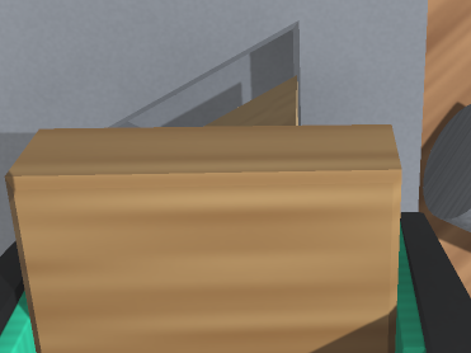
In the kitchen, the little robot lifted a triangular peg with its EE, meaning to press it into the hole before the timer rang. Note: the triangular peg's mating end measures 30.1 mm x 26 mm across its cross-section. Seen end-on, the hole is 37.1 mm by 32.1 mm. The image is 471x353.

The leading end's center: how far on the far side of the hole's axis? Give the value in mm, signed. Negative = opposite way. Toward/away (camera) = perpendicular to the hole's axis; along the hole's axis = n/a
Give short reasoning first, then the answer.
Leading end at (244, 162), hole at (228, 141)
Gap along the axis ≈ 2.1 mm
Pushed straight in, it lands at (245, 156)
Its miss has a component of 12.7 px to the far side
Scale that way ≈ 5.54 px/mm
Offset = 12.7 / 5.54 = 2.3 mm
So: 2.3
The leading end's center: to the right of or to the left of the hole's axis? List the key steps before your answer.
Leading end at (244, 162), hole at (228, 141)
Gap along the axis ≈ 2.1 mm
Pushed straight in, it lands at (245, 156)
Its miss has a component of 19.7 px right
Scale that way ≈ 6.24 px/mm
Offset = 19.7 / 6.24 = 3.2 mm
So: Right
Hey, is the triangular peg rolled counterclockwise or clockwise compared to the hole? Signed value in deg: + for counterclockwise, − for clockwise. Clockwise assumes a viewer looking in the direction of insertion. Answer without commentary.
0
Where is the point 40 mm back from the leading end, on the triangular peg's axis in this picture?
(219, 321)
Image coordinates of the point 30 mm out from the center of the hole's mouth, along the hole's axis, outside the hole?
(206, 242)
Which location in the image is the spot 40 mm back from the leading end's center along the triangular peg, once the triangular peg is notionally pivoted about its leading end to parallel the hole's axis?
(219, 321)
